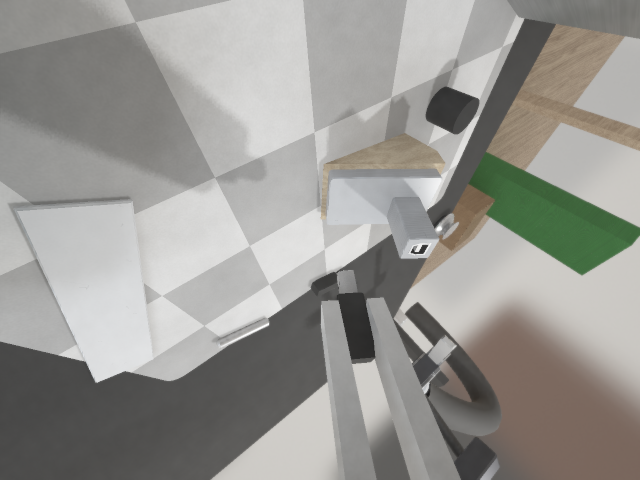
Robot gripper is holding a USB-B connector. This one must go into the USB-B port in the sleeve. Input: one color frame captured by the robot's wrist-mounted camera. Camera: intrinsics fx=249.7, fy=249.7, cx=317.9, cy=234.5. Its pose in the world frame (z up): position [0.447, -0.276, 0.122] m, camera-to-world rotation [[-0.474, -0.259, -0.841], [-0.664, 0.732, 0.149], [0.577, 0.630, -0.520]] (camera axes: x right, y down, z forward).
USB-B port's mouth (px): (419, 249)
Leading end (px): (344, 274)
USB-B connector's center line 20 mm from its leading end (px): (351, 314)
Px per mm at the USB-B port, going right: 2.0
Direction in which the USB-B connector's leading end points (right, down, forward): [-0.09, -0.79, 0.61]
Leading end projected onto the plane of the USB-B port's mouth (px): (341, 250)
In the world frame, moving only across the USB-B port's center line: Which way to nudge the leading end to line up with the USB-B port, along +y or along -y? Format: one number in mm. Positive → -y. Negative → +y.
+28
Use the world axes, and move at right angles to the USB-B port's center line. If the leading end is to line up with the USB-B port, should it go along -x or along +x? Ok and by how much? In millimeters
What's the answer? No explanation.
23 mm -x
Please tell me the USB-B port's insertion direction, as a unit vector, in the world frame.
[-0.32, -0.42, -0.85]
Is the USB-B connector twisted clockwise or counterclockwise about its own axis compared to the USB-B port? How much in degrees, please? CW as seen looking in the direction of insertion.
Unclear from this view: probably between 7° clockwise and 21° counterclockwise. I'd look again from closer, or from another side.
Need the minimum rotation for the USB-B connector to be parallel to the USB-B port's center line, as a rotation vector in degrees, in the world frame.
[0, 3, -1]
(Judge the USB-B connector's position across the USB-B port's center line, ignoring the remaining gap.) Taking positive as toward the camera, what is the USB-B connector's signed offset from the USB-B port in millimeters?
+16 mm
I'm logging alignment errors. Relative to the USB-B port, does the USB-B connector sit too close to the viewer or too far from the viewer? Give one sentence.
It sits too close to the viewer.
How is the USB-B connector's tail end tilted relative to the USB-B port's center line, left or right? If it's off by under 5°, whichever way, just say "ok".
ok
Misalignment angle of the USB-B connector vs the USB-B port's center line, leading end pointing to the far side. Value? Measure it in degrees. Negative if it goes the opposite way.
-3
